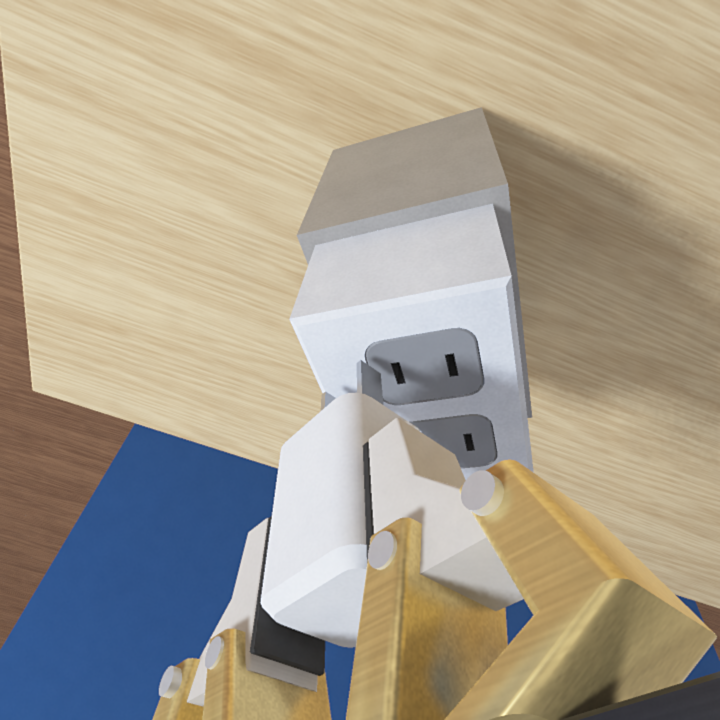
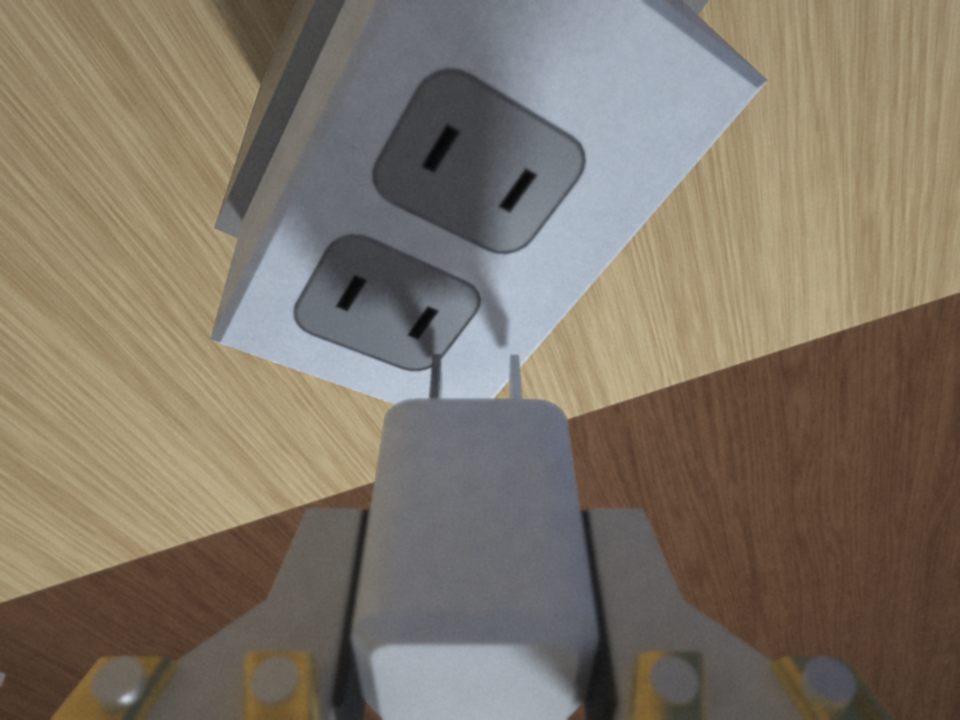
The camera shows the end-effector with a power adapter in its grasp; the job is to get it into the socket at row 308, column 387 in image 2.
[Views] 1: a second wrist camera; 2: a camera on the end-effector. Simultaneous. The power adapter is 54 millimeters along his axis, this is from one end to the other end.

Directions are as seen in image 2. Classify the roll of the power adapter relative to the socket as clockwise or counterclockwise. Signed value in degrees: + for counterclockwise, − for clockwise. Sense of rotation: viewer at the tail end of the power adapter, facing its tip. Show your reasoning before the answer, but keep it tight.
Across its tip, its midline runs from x=433, y=367 to x=518, y=367
Matched to the socket, that would run from x=439, y=349 to x=511, y=384
So it's rolled about 32° counterclockwise
So: 32

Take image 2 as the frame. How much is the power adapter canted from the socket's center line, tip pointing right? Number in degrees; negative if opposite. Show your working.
Tip at x=475, y=367
50 mm back along its center line: x=475, y=651
If it were straight, that would be at x=520, y=663
The difference has a component of 44.8 px left
At about 8.84 px/mm, that's 44.8 / 8.84 = 5.1 mm
Its tail end leans asin(5.1 / 50) = 6° that way, so its tip points right
So: 6

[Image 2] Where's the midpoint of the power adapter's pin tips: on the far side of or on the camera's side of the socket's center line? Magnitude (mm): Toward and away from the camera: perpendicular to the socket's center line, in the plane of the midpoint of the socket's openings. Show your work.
Image 2: tip at x=475, y=367, socket at x=387, y=308
Image 1: tip at x=350, y=383, socket at x=424, y=369
Let g be the gap along the axis, d the offset away from image 2's camera, and s the offset to the right in image 2
s ≈ 13.4 mm
In image 2 it looks 9.9 mm out along the axis: 0.62 g + 0.78 d - 0.08 s = 9.9
In image 1 it looks 3.3 mm out along the axis: 0.65 g - 0.54 d + 0.54 s = 3.3
Solving: g = 3.4 mm, d = 11.4 mm
So: Far side, 11.4 mm

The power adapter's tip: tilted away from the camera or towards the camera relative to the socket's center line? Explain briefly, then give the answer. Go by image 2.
If it were straight, the power adapter would be seen about 43° from end-on
It's seen about 39° from end-on
Its tail end leans 43 - 39 = 4° towards the camera, so its tip points away from the camera
So: Away
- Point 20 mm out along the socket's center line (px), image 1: x=424, y=432
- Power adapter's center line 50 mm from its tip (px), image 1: x=353, y=585
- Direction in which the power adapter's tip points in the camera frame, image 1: [0.00, -0.62, 0.78]
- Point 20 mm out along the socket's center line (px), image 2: x=389, y=398
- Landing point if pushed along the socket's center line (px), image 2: x=473, y=354
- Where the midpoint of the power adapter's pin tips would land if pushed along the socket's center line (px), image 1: x=352, y=374

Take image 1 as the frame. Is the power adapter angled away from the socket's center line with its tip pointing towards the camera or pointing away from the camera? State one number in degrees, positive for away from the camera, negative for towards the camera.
2

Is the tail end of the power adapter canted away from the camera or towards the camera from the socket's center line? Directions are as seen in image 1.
Towards
